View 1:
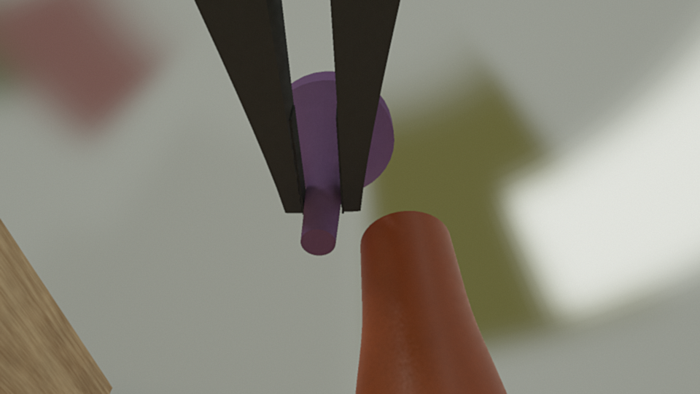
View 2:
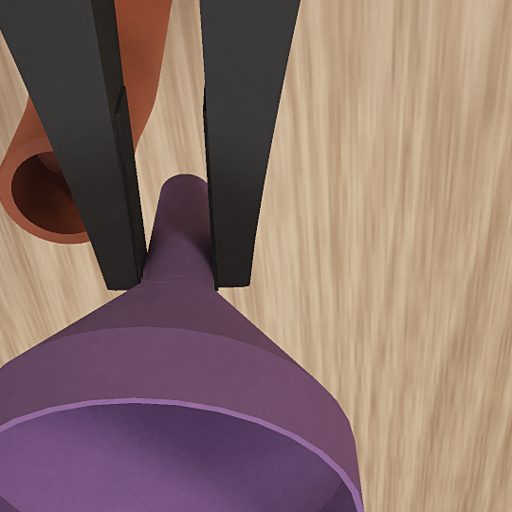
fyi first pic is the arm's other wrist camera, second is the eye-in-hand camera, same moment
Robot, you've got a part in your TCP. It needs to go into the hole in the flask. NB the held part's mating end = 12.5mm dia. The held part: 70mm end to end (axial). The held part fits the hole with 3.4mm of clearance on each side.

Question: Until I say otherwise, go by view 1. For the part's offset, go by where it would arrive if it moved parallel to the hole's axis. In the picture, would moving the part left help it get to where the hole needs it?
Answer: No
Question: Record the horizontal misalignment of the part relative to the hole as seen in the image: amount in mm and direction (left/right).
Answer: 24.4 mm left
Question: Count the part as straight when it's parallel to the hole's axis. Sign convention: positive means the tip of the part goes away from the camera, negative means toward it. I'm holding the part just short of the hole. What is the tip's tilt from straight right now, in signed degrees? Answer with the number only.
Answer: -3
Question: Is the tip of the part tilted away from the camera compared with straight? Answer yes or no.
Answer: no
